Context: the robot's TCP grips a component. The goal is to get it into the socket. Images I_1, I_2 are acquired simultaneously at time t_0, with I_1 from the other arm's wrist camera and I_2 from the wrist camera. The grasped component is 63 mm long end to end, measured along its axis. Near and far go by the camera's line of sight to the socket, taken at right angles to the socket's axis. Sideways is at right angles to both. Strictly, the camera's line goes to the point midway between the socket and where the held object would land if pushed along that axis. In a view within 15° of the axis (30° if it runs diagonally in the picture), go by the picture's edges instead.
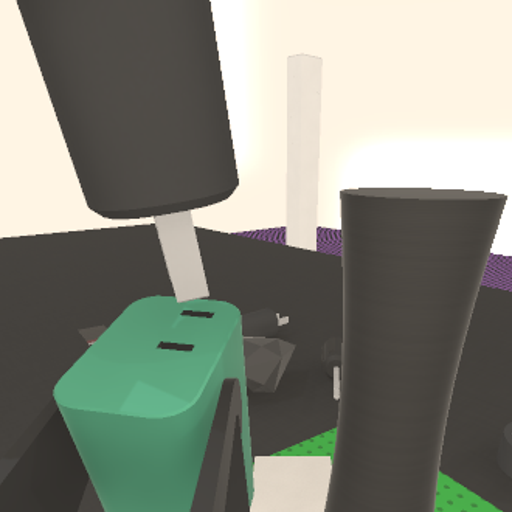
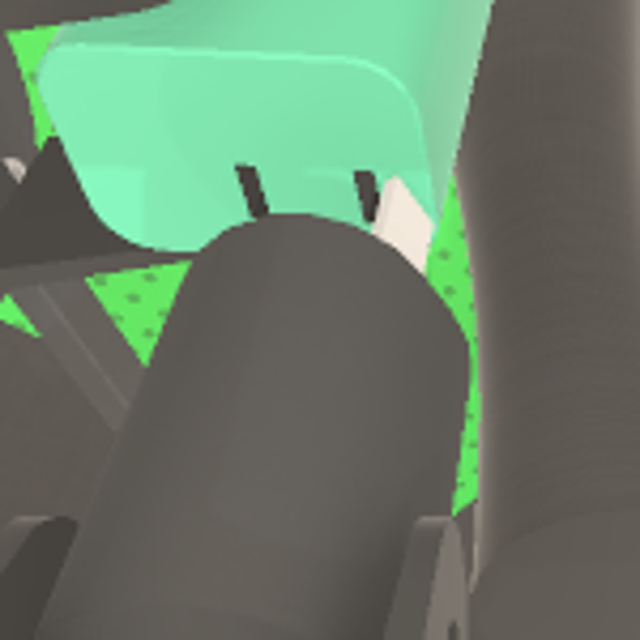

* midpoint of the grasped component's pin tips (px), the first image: (189, 288)
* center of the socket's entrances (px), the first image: (187, 329)
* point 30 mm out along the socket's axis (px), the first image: (160, 172)
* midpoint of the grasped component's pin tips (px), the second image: (360, 226)
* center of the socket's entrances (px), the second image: (311, 195)
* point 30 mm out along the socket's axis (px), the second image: (241, 405)
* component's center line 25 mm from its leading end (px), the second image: (318, 384)
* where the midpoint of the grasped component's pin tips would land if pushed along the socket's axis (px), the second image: (371, 190)
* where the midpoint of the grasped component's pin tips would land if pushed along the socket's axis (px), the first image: (192, 312)
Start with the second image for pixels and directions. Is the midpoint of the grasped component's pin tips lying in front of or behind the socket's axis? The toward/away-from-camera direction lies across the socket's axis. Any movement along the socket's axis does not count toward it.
in front
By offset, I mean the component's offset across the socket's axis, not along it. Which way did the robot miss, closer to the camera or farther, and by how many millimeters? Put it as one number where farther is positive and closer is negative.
-3.8 mm
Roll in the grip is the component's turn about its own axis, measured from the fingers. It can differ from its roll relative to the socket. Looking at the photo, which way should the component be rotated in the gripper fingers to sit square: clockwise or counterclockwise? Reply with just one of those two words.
clockwise
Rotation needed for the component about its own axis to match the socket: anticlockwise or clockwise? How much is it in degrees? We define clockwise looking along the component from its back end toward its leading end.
clockwise, 28.8°
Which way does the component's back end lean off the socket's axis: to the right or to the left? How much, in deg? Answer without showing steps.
right, 0.6°
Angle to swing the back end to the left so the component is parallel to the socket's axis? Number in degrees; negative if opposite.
0.6
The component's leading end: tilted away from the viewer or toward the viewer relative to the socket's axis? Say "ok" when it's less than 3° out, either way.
away
